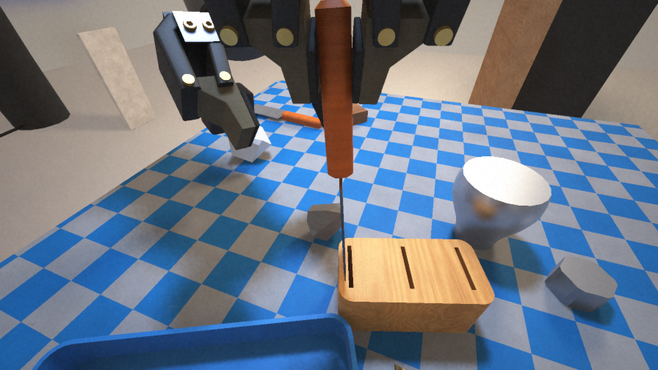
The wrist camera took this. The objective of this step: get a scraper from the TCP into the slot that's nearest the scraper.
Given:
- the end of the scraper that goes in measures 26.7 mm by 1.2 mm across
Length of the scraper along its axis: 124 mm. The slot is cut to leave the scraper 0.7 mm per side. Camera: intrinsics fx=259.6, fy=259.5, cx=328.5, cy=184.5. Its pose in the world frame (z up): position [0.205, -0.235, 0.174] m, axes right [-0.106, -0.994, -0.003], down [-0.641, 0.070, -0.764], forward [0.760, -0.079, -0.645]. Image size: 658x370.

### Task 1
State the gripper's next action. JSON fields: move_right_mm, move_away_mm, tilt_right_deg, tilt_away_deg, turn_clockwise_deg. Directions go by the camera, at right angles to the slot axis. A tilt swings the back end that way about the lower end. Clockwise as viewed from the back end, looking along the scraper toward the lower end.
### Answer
{"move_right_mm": 3.4, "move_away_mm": -0.1, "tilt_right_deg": 4, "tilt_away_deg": -5, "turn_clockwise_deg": 0}
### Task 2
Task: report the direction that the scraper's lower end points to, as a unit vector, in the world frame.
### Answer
[-0.10, -0.05, -0.99]
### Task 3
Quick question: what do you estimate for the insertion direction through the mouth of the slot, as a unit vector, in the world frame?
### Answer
[0.00, 0.00, -1.00]
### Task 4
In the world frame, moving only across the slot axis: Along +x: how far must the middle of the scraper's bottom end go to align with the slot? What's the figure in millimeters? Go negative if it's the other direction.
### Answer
-0.9
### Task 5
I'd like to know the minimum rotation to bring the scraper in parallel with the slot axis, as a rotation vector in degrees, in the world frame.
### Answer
[3, -6, 0]
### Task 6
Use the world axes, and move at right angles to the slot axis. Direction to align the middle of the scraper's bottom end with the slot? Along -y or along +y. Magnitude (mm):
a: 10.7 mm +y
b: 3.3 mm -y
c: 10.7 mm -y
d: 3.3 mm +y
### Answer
b
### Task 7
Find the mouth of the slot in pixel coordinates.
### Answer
[350, 265]
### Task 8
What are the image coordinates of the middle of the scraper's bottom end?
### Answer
[344, 261]
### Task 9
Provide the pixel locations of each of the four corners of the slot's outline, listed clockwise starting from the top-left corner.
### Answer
[347, 245], [351, 245], [353, 287], [348, 287]
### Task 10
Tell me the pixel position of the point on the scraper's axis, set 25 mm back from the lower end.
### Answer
[343, 230]
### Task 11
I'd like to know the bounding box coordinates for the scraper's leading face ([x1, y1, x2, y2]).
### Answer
[343, 243, 345, 281]
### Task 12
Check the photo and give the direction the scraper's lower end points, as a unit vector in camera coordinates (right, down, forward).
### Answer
[0.06, 0.82, 0.57]
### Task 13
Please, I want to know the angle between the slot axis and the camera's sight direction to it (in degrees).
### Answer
32.9
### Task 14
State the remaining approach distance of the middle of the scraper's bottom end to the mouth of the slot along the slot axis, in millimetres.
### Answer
3.4 mm
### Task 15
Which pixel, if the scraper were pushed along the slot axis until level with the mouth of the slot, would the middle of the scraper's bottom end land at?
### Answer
[344, 264]
